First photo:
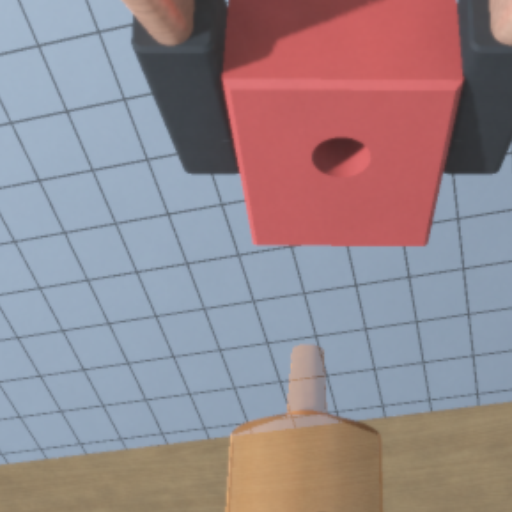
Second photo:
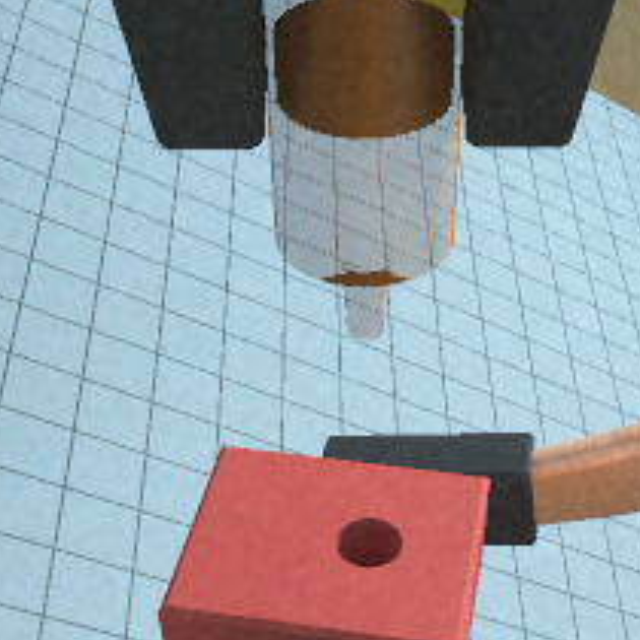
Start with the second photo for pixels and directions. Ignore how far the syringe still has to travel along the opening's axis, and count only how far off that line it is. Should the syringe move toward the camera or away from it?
toward
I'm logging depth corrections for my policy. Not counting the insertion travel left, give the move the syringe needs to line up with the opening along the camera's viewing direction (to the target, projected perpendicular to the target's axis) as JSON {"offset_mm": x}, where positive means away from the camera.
{"offset_mm": -4.5}
